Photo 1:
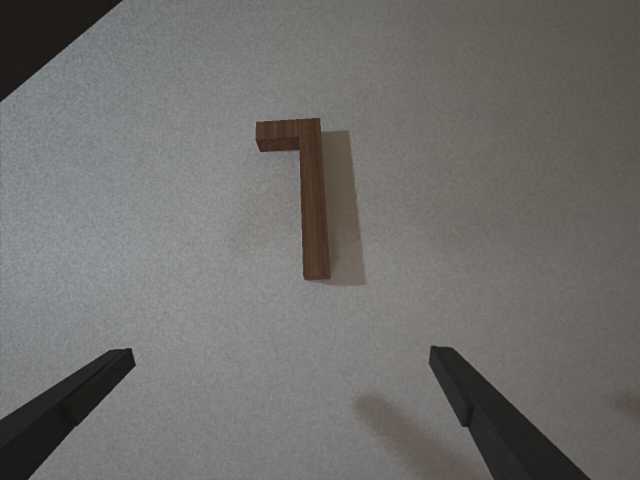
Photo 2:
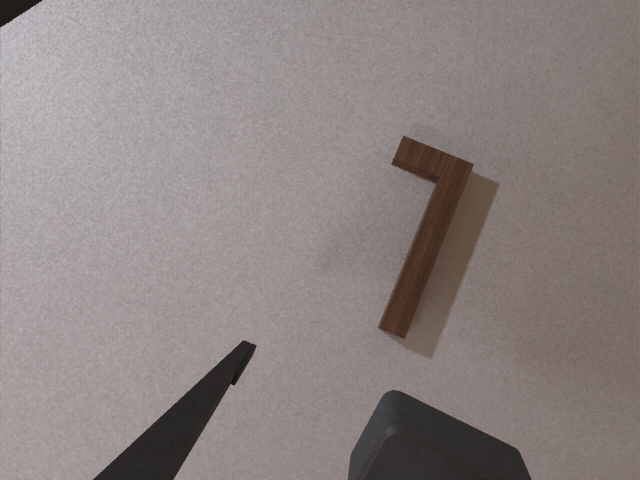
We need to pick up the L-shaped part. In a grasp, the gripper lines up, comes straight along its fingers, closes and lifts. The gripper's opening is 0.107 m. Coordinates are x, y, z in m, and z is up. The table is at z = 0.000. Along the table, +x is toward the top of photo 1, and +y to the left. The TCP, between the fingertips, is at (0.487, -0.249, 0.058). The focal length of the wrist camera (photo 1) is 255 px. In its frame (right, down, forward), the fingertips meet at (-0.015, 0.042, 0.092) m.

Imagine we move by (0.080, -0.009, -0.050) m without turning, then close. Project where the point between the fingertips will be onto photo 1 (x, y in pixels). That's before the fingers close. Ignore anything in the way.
(314, 213)

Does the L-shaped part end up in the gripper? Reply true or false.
true

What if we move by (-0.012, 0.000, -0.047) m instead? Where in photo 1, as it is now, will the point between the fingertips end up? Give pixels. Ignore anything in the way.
(294, 372)

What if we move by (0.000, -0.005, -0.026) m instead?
(299, 349)

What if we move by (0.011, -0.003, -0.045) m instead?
(300, 325)

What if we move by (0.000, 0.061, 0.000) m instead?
(113, 354)

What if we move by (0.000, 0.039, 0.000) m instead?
(173, 354)

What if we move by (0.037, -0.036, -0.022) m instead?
(365, 269)

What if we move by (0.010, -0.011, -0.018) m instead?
(313, 325)

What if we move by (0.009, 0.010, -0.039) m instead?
(275, 328)
